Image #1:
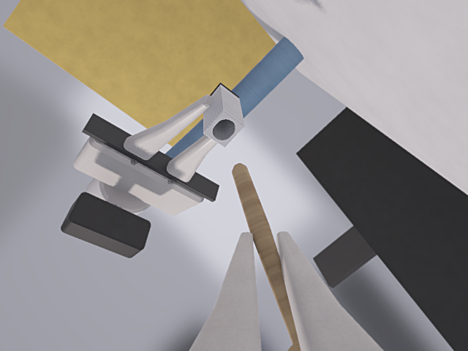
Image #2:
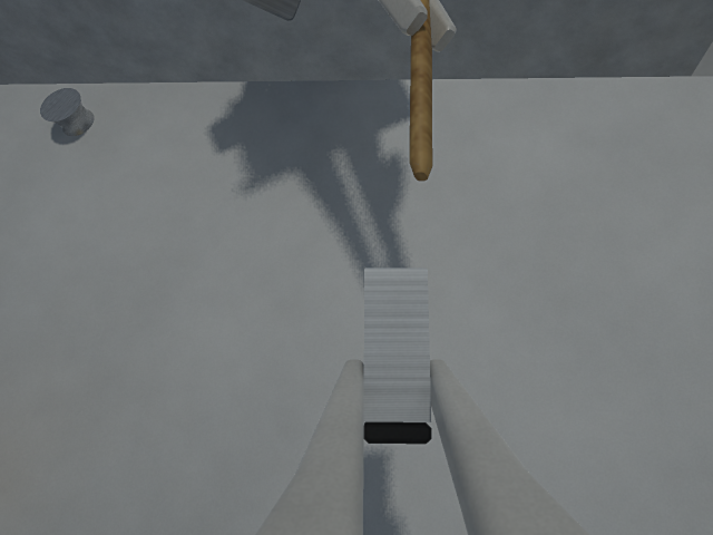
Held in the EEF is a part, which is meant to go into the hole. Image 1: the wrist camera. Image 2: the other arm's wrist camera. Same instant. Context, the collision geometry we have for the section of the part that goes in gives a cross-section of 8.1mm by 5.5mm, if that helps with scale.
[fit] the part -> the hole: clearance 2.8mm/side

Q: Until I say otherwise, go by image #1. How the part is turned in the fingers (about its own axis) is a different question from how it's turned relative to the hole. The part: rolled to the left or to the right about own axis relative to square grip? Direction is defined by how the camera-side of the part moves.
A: left
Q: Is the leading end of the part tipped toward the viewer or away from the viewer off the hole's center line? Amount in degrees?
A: away, 3°
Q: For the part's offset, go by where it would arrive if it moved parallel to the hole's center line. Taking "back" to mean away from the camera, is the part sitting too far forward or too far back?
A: too far back
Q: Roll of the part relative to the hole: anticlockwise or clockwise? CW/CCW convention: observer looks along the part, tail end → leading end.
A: clockwise
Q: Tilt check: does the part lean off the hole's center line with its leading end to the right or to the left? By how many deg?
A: left, 6°
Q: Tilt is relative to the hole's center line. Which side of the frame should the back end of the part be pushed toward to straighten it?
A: Left
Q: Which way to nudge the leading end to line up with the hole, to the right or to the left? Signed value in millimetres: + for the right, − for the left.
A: -5
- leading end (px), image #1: [238, 166]
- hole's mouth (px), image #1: [224, 130]
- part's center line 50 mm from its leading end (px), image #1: [262, 236]
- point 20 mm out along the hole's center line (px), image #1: [226, 149]
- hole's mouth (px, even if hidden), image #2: [394, 276]
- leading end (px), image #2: [420, 176]
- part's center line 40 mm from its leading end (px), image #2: [421, 61]
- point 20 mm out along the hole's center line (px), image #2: [393, 204]
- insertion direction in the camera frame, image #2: [-0.01, 0.97, -0.24]
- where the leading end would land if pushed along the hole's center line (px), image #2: [423, 275]
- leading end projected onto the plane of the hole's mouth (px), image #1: [234, 137]
